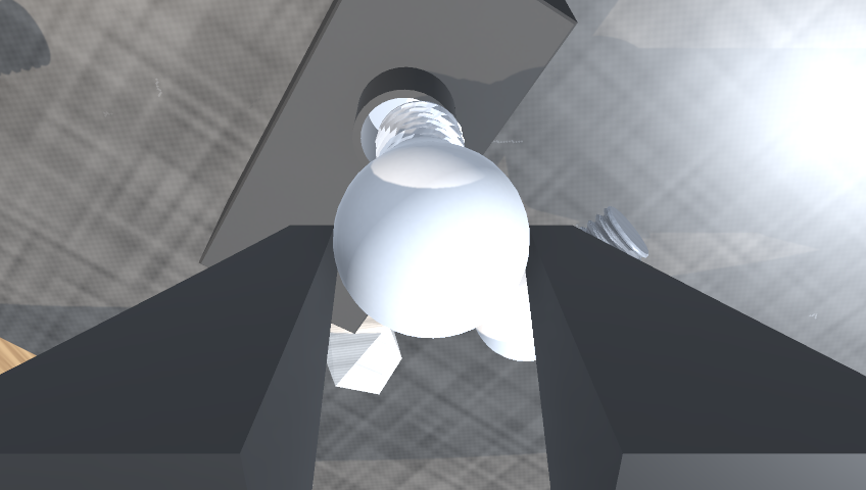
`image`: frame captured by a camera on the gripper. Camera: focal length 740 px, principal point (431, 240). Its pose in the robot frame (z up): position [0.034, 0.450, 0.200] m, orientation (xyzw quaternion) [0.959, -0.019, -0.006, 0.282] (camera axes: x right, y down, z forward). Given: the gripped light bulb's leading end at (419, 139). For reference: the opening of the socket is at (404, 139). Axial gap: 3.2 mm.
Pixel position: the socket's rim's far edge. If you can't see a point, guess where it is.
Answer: (403, 178)

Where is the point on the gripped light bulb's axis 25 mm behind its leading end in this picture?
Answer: (427, 204)

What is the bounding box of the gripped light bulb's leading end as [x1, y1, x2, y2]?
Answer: [379, 102, 458, 174]

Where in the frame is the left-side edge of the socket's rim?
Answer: (360, 136)

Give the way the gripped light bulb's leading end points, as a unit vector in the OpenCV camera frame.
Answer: [-0.07, -0.54, 0.84]

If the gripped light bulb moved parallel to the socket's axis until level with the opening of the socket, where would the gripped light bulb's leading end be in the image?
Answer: (419, 132)

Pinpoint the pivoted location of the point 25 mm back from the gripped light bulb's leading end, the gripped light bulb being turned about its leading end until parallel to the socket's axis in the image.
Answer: (417, 204)

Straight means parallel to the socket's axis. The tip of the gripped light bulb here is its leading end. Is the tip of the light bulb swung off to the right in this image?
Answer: No.

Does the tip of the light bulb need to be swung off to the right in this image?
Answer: Yes.

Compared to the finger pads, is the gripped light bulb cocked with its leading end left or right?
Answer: Left

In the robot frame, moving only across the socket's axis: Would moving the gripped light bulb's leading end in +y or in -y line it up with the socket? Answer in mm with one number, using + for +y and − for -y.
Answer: -1.3

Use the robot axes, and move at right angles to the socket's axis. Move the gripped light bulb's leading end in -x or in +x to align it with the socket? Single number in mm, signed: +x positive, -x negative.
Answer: -3.0

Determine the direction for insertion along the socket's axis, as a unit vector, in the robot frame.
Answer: [0.00, 0.00, -1.00]

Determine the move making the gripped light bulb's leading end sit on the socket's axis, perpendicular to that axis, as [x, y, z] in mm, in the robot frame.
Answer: [-3.0, -1.3, 0.0]

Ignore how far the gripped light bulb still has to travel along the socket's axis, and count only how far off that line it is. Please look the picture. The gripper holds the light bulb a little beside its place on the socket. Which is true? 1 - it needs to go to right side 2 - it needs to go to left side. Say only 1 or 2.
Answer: 2

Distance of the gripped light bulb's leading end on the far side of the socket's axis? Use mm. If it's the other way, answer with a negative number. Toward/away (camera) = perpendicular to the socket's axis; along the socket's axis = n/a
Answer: -1.6
